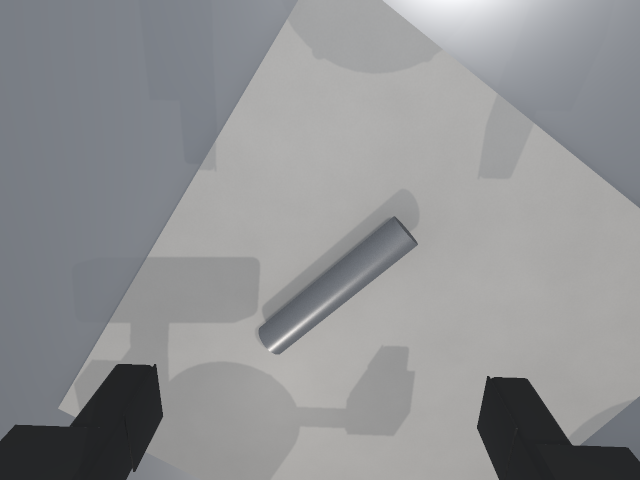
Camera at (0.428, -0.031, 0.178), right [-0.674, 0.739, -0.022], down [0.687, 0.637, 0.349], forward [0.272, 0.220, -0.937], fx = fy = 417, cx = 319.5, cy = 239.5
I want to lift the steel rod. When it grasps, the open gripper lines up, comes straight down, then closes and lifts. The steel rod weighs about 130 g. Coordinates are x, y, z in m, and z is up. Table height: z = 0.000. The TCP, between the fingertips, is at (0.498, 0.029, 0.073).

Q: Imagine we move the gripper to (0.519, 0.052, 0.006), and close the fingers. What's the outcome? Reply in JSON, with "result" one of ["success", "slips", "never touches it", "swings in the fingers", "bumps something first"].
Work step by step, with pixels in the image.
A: Open fingertips: (226, 349) and (433, 356)
Their height above the table: 0.006 m
Way in: clear.
The fingers overlap it by 0.010 m from their tips.
They meet a corner or a slope.
That's too steep for friction to hold.
Answer: {"result": "slips"}

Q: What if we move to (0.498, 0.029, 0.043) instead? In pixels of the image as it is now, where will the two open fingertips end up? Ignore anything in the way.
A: (189, 337) and (455, 346)

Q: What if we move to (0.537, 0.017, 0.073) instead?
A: (64, 439) and (367, 450)

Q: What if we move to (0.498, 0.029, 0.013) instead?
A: (210, 299) and (436, 307)

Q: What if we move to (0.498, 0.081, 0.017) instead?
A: (297, 370) and (513, 378)

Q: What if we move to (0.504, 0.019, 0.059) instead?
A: (142, 358) and (434, 368)
